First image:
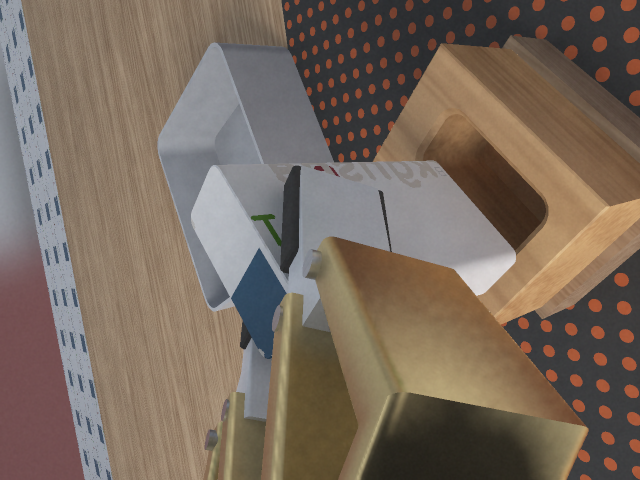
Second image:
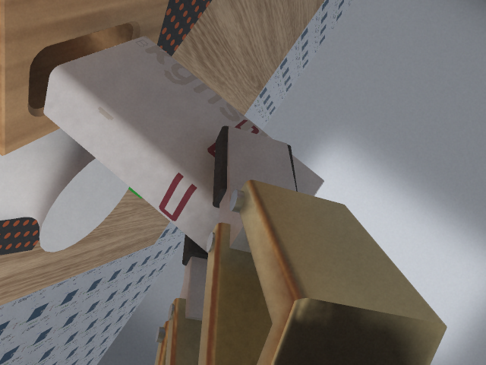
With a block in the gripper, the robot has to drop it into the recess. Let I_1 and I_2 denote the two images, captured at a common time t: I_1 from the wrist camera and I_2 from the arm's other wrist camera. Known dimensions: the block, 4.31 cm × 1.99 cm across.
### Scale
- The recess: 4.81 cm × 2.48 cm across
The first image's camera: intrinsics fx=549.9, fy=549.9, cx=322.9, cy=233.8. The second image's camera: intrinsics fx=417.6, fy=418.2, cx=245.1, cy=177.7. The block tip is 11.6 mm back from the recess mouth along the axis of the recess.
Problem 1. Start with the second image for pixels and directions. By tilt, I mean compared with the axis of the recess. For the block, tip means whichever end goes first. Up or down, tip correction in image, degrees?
Down 3°
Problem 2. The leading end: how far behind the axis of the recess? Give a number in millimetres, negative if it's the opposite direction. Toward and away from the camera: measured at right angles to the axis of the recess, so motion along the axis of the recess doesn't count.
-12.1
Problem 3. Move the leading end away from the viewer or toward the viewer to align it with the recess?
away
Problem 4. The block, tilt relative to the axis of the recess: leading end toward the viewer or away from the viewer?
toward
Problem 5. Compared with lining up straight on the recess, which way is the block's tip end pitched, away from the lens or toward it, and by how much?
Toward the lens, 3°
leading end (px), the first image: [455, 225]
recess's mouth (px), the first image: [474, 183]
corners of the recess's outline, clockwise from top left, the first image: [450, 106], [550, 210], [500, 263], [414, 162]
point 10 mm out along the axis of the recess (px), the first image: [455, 187]
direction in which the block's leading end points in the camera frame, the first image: [0.75, -0.10, 0.65]
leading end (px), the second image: [98, 72]
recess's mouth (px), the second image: [89, 66]
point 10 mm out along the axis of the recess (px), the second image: [110, 82]
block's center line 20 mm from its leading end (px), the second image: [144, 110]
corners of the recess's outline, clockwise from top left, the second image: [35, 54], [139, 23], [127, 75], [32, 116]
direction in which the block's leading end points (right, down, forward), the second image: [-0.77, -0.63, 0.08]
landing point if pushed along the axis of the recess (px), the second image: [72, 53]
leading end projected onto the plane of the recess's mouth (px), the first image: [477, 220]
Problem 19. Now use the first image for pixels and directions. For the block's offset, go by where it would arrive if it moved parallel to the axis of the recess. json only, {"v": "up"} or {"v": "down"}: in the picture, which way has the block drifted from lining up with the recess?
{"v": "down"}
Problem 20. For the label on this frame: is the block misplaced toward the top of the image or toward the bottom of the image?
Bottom
